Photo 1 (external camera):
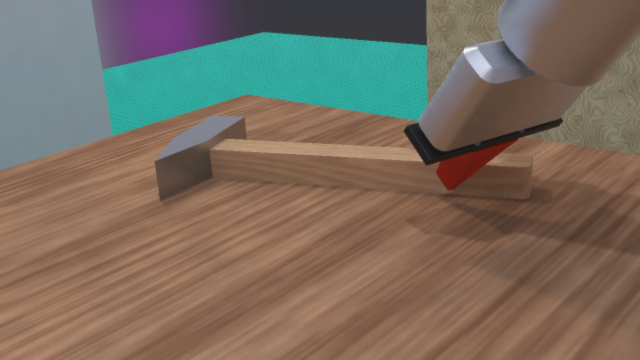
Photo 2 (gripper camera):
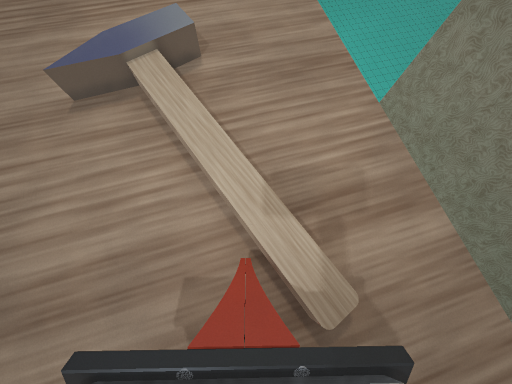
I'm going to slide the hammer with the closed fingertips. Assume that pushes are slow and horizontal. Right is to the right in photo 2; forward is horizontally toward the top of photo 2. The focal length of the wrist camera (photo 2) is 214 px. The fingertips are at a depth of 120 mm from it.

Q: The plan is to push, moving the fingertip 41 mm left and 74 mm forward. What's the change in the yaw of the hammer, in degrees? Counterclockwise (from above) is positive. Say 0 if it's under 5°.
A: 0

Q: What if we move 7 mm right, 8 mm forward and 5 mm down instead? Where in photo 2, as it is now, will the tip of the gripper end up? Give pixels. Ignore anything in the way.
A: [256, 253]

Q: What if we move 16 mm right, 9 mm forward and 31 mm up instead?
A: [283, 245]
